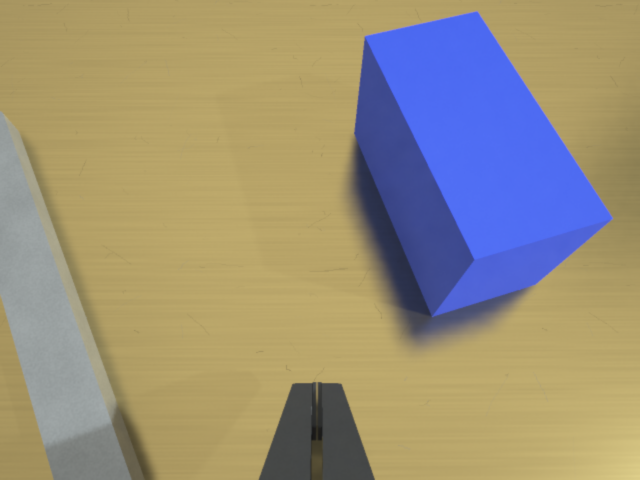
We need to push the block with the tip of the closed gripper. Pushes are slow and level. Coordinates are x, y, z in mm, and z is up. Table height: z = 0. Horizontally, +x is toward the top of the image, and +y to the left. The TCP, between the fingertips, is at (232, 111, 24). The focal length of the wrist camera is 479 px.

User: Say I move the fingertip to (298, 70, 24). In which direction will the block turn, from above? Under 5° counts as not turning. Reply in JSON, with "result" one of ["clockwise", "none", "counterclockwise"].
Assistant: {"result": "counterclockwise"}

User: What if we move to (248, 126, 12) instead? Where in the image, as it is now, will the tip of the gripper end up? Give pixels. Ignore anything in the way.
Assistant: (272, 344)

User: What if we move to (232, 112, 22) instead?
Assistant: (316, 389)
